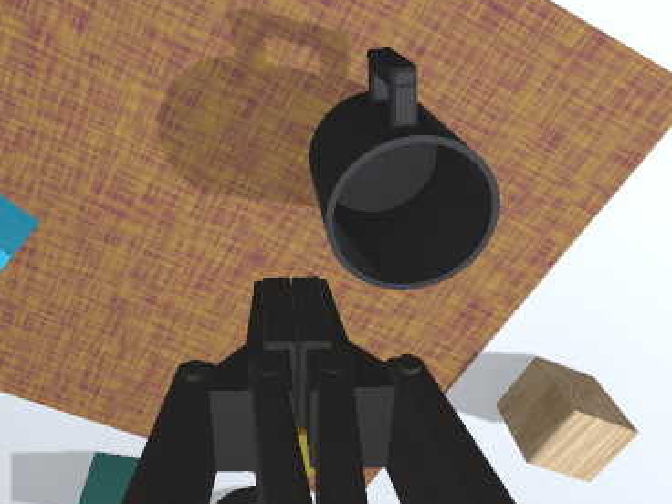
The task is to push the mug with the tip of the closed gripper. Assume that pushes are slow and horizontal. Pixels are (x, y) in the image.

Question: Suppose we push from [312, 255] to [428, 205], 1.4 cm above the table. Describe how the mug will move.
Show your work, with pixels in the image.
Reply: In the image, it goes mostly right.
The center of mass is at [387, 167]. Projected to the push's height, it's at [379, 154].
The push's line passes below the center of mass.
Pushing right, below the center of mass, turns it counterclockwise.
Answer: It slides, and turns counterclockwise by about 55° (seen from above).
